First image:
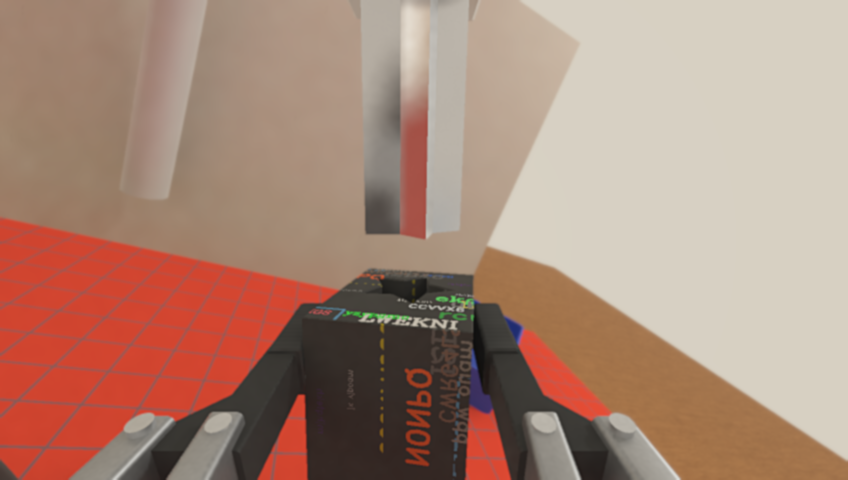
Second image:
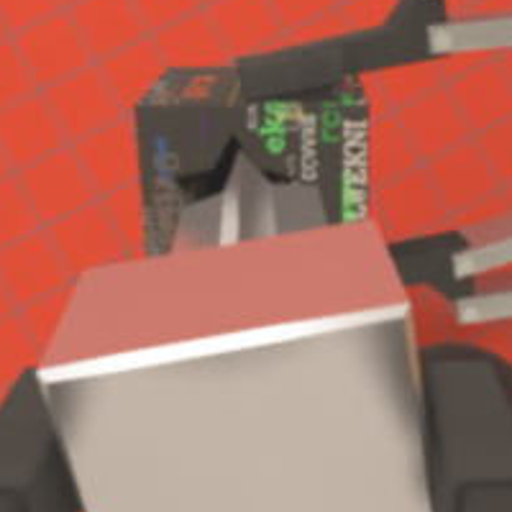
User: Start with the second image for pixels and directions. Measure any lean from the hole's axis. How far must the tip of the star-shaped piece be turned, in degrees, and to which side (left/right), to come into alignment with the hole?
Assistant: 3 degrees, right

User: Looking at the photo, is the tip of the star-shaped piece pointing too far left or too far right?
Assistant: It's pointing too far left.

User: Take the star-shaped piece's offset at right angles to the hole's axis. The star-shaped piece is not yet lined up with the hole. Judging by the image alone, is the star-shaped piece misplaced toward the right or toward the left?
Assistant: Toward the right

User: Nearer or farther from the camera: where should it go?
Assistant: farther

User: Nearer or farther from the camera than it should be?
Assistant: nearer

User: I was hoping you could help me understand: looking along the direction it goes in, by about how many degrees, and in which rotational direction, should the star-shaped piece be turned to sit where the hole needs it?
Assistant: 9° clockwise
